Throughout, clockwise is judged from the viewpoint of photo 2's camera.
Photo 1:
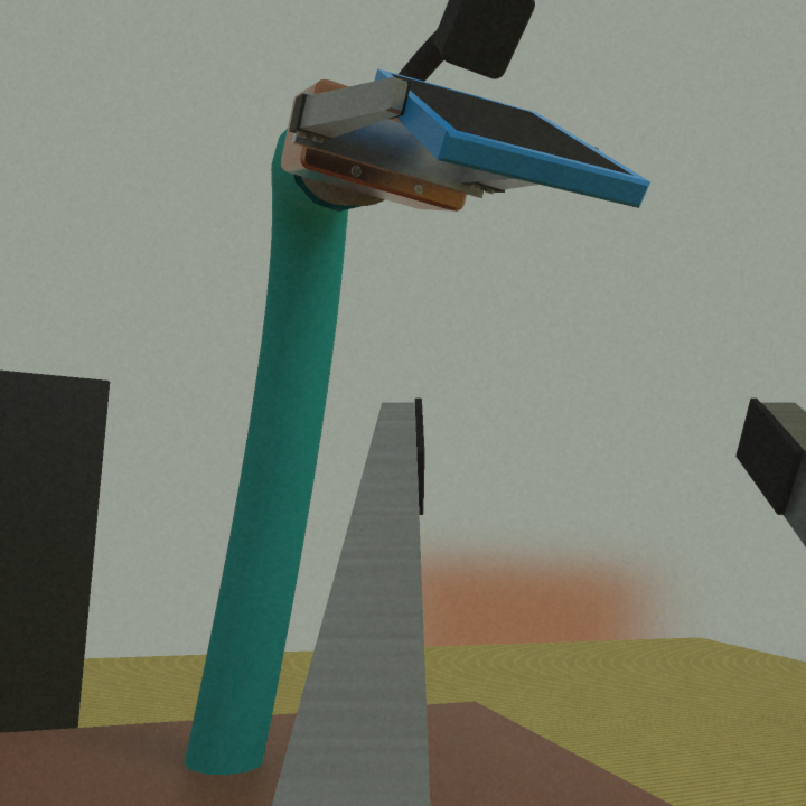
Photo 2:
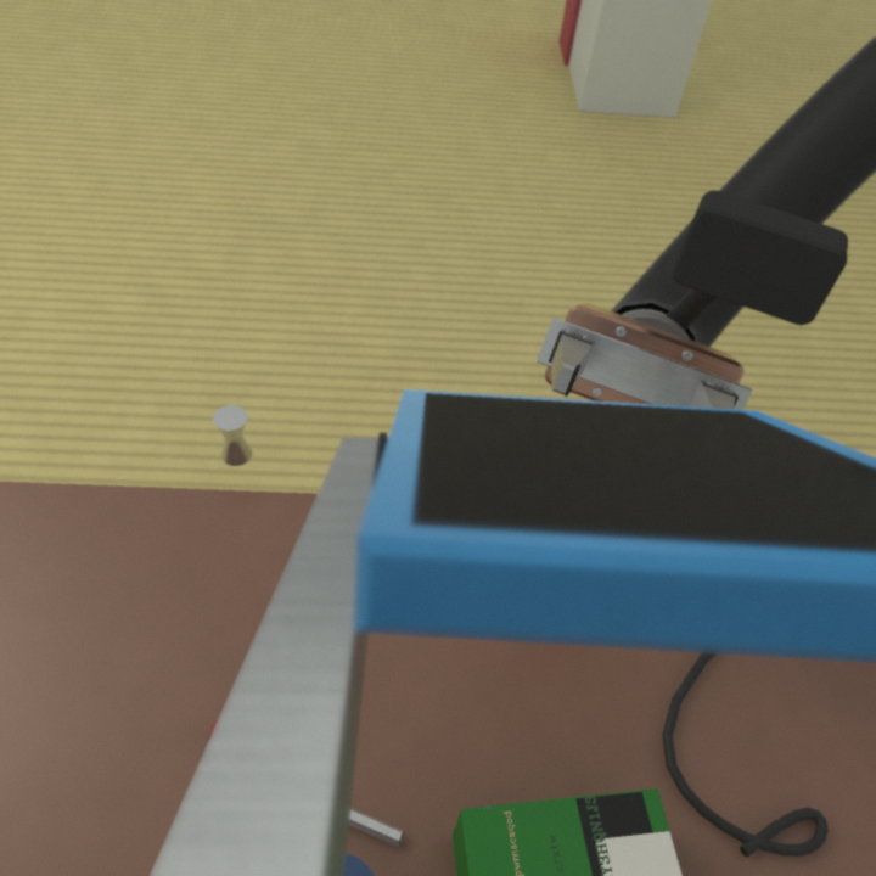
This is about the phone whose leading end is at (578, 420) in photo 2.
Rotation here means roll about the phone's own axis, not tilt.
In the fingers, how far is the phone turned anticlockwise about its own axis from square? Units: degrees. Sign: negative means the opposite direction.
-3
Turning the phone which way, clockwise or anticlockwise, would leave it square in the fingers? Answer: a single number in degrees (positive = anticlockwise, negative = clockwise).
3
